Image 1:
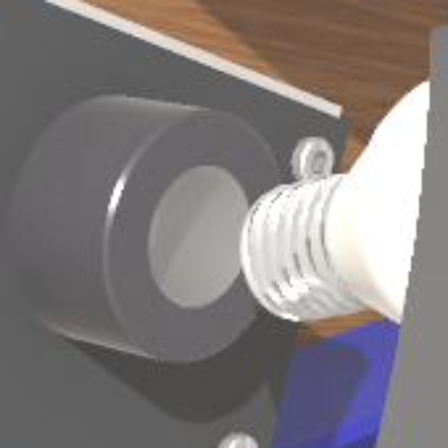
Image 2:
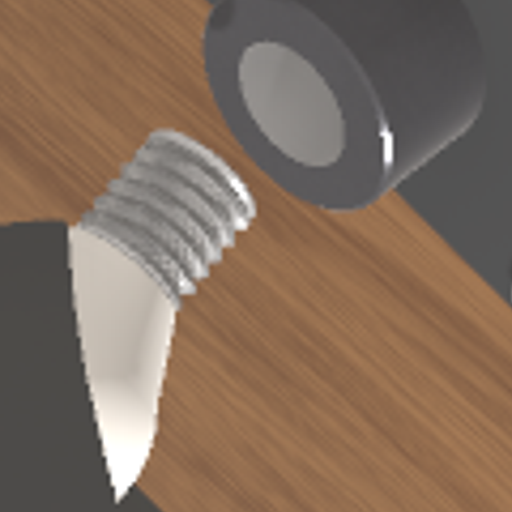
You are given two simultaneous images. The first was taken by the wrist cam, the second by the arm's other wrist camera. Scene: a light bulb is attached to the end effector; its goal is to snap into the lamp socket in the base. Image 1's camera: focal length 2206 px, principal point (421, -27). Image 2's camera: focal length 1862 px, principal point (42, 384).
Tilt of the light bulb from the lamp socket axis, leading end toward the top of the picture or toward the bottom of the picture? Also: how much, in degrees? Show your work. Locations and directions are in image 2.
Leading end at (204, 172)
10 mm back along its center line: (134, 257)
If it were straight, that would be at (122, 233)
The difference has a component of 27.3 px toward the bottom of the picture
At about 11.61 px/mm, that's 27.3 / 11.61 = 2.4 mm
Its rear end leans asin(2.4 / 10) = 14° that way, so its leading end points toward the top of the picture
So: Up, 14 deg
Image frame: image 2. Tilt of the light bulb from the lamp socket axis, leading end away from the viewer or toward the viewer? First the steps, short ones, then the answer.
If it were straight, the light bulb would be seen about 60° from end-on
It's seen about 71° from end-on
Its rear end leans 71 - 60 = 11° away from the viewer, so its leading end points toward the viewer
So: Toward
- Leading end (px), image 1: (289, 253)
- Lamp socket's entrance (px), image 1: (200, 236)
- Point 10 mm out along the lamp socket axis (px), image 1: (281, 252)
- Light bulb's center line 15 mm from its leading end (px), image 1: (406, 231)
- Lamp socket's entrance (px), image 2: (290, 104)
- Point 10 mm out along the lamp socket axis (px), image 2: (212, 162)
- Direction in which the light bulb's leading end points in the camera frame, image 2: [0.62, -0.76, 0.19]
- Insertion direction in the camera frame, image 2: [0.74, -0.56, 0.38]
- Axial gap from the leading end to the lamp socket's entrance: 11.3 mm
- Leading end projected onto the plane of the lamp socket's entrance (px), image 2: (293, 107)
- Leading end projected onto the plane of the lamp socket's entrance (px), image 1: (198, 235)
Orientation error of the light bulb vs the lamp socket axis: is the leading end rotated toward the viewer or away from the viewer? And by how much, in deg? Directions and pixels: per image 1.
Away, 10 deg
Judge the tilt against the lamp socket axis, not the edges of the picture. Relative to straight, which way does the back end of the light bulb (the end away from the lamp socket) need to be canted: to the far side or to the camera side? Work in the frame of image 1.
Far side
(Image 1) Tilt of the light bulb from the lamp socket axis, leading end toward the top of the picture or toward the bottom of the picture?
Down
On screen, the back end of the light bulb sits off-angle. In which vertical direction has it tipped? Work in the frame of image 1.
Up
